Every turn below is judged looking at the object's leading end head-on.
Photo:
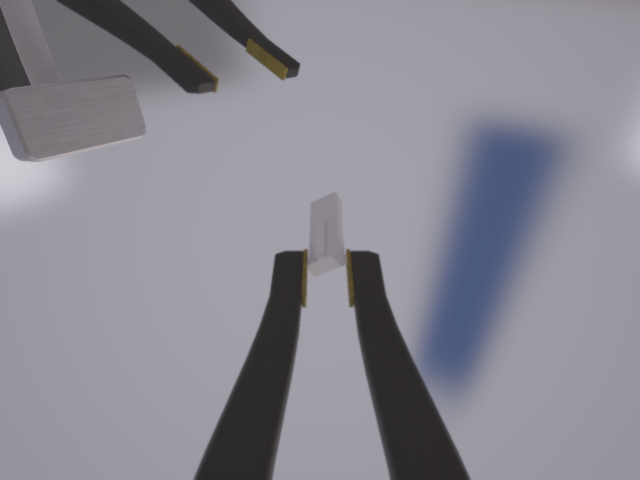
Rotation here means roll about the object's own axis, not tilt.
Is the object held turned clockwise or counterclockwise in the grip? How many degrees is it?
29 degrees clockwise
